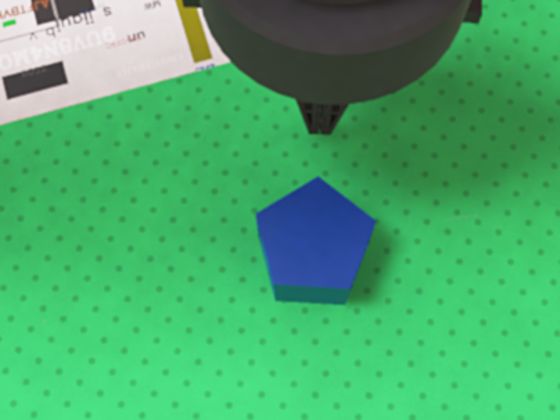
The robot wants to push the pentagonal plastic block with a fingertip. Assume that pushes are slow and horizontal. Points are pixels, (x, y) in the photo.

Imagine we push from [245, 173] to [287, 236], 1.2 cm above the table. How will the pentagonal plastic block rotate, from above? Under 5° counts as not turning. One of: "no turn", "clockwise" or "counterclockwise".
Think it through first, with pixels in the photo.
In the photo, it goes mostly down.
The center of mass is at [313, 246].
The push's line passes left of the center of mass.
Pushing down, left of the center of mass, turns it counterclockwise.
Answer: counterclockwise
